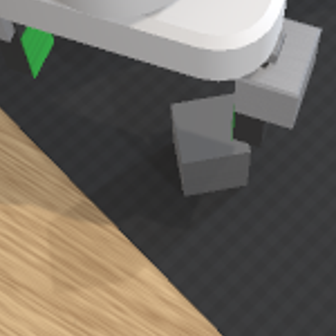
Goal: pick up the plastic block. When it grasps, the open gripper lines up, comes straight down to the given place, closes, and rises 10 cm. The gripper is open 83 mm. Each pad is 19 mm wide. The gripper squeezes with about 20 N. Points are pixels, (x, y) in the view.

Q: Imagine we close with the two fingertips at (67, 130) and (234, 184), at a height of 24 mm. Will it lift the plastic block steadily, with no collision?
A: No
